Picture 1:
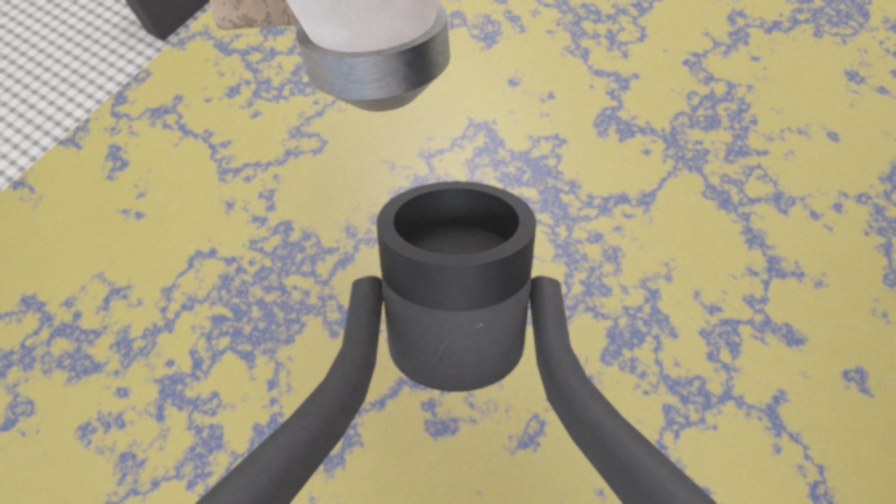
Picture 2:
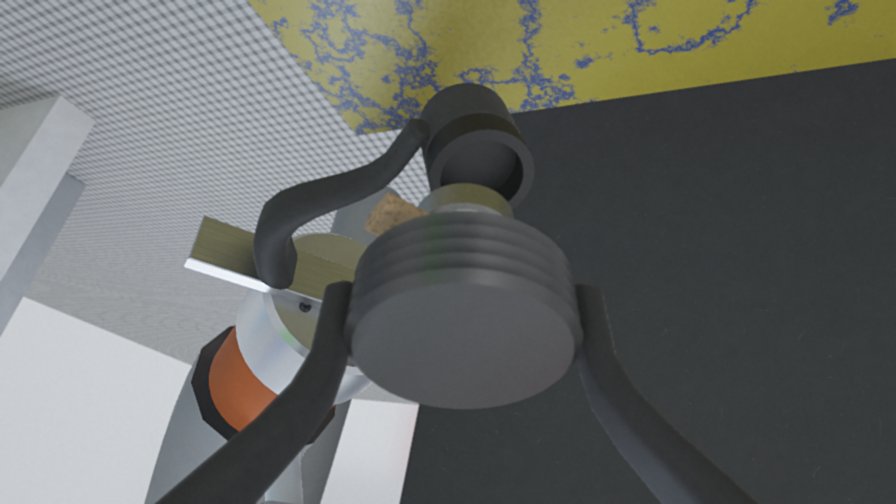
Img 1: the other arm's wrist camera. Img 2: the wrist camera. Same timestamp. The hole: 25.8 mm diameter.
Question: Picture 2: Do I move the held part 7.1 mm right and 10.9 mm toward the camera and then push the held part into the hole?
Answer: No. That move goes the wrong way. Tilt the held part's rear end 11° right and 4° toward the camera, pivoting on its tip. Shift the held part 7.1 mm right and 10.9 mm away from the camera. Then slide it straight in.
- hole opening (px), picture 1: x=456, y=218
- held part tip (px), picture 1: x=385, y=92
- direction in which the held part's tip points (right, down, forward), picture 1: [0.08, 0.70, 0.71]
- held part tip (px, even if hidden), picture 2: x=464, y=206
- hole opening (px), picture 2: x=482, y=178
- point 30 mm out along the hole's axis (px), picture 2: x=503, y=238
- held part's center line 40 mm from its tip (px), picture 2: x=462, y=334
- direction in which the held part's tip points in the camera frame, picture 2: [0.02, -0.72, 0.70]
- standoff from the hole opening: 25.8 mm
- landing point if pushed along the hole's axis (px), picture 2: x=449, y=156
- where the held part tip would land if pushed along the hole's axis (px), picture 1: x=394, y=214
